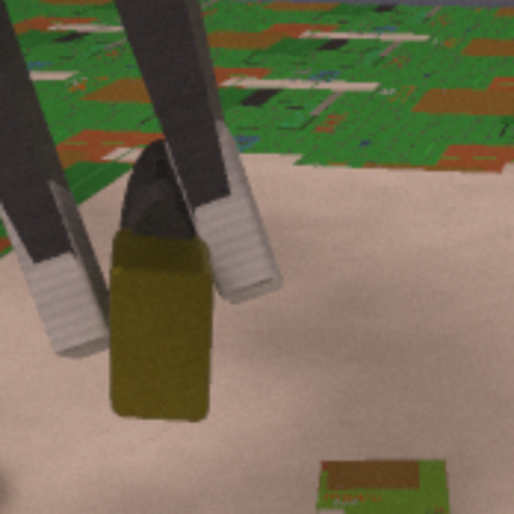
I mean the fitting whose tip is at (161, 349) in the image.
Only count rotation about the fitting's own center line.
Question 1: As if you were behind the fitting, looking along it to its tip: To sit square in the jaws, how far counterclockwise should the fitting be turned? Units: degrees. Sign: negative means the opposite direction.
-24.8
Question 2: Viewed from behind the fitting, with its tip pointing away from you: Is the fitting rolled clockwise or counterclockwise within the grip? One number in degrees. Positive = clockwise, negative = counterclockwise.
-24.8
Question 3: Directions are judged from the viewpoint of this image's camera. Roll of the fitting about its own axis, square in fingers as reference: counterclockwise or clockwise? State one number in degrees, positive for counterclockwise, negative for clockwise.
-24.8
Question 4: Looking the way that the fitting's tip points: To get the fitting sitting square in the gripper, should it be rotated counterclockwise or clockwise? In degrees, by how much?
Clockwise, 24.8°
